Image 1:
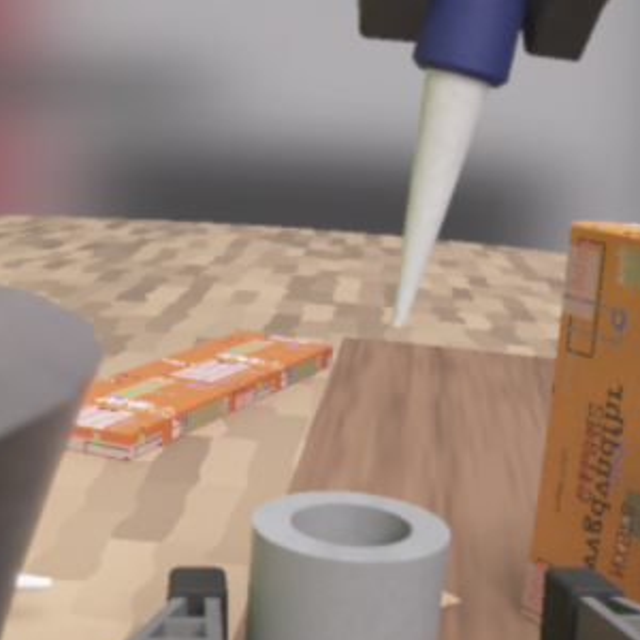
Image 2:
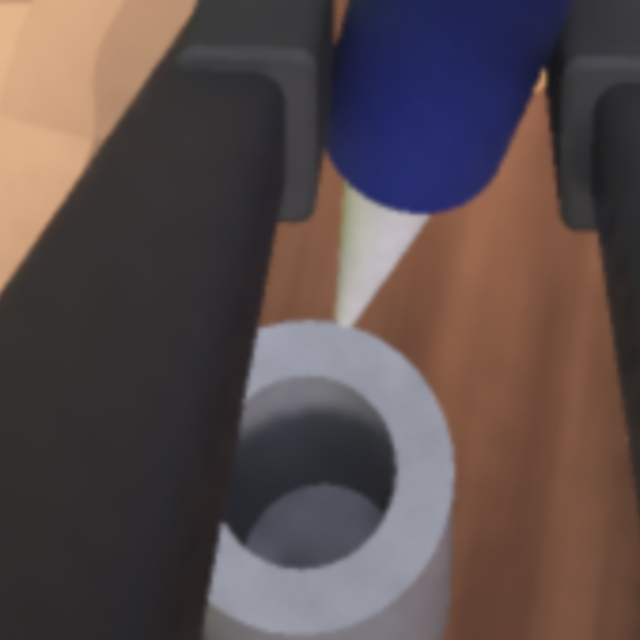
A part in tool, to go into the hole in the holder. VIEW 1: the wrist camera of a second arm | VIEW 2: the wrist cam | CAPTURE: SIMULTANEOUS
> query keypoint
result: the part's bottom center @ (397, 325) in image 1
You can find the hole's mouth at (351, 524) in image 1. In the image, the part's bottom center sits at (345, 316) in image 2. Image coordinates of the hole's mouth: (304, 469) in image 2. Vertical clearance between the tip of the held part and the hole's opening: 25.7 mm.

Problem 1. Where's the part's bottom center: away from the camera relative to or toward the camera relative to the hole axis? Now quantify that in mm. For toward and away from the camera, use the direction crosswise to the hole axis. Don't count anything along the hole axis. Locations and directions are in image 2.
3.1 mm away
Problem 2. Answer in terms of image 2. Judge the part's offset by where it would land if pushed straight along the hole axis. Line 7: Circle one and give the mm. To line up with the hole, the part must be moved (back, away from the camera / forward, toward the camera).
Forward, toward the camera, 3.1 mm
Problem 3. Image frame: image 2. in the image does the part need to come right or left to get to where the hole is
left
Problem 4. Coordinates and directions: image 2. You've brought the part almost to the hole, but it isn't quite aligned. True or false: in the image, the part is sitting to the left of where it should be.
False
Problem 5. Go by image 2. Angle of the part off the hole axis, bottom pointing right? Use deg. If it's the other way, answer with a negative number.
-10
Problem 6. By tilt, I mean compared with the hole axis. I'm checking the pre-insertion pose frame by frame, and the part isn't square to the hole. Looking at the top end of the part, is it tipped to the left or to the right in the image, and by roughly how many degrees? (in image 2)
To the right, about 10°
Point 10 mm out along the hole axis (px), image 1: (357, 450)
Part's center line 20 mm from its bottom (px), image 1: (435, 174)
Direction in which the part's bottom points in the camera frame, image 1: [-0.21, 0.91, 0.36]
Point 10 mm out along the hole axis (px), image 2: (298, 432)
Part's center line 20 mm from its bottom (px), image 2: (383, 210)
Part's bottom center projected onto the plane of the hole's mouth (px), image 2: (356, 423)
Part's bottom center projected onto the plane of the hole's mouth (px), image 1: (380, 515)
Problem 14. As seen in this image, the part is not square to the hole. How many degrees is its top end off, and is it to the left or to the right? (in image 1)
9 degrees, to the right
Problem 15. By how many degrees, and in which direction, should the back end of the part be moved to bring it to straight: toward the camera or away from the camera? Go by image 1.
2°, toward the camera
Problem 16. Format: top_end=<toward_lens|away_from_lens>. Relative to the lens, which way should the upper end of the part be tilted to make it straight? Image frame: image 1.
top_end=toward_lens
